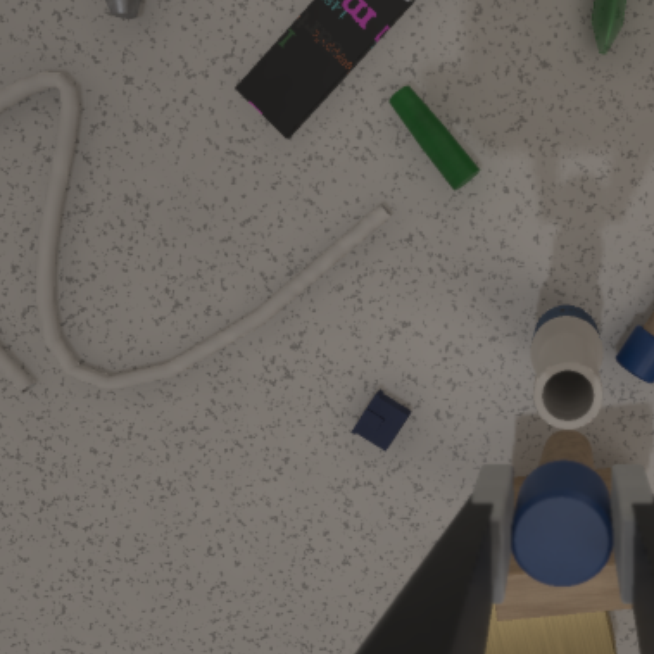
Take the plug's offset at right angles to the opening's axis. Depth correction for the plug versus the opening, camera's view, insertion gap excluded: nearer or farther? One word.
nearer
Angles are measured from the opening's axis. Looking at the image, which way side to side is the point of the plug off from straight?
Right
